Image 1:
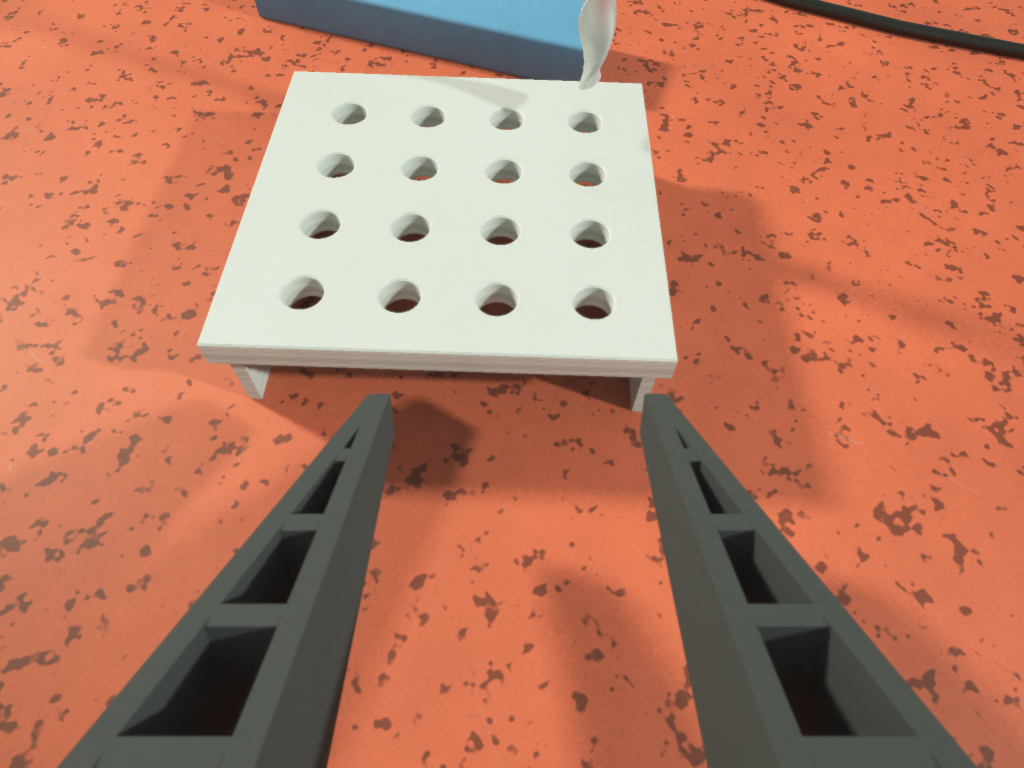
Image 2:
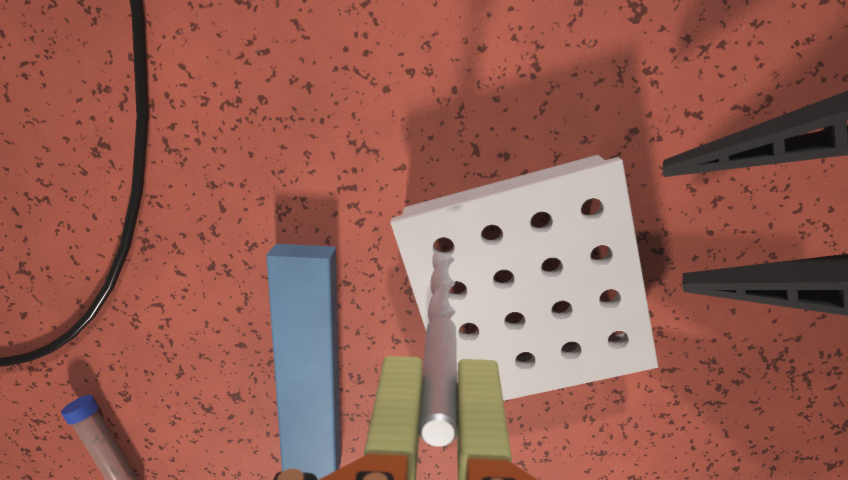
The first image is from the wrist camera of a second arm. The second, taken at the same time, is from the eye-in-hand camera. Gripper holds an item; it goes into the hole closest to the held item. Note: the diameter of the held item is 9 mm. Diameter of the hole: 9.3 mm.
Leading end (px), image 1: [589, 80]
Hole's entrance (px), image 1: [585, 121]
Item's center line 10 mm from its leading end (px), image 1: [594, 42]
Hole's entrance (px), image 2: [443, 247]
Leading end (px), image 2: [443, 257]
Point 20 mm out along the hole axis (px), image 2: [443, 265]
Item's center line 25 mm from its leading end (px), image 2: [442, 283]
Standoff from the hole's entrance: 12 mm
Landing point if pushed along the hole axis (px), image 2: [443, 247]
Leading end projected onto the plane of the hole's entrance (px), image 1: [585, 121]
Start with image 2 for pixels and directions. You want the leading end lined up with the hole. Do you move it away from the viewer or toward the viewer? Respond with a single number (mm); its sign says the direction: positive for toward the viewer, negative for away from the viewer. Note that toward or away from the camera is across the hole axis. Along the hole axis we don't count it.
0
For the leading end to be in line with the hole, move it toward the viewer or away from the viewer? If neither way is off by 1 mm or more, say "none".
none
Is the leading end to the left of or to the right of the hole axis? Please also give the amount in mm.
0 mm
